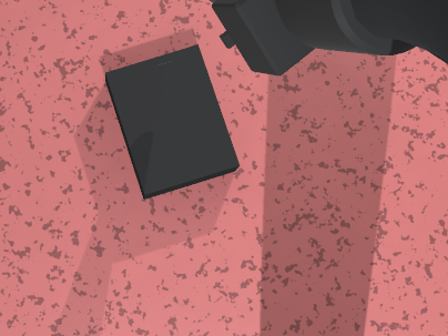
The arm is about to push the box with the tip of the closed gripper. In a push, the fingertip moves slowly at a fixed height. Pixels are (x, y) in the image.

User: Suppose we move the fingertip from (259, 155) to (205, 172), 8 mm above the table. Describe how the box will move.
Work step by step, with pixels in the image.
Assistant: In the image, it goes mostly left.
The center of mass is at (170, 122).
The push's line passes below the center of mass.
Pushing left, below the center of mass, turns it clockwise.
Answer: It slides, and turns clockwise by about 20° (seen from above).
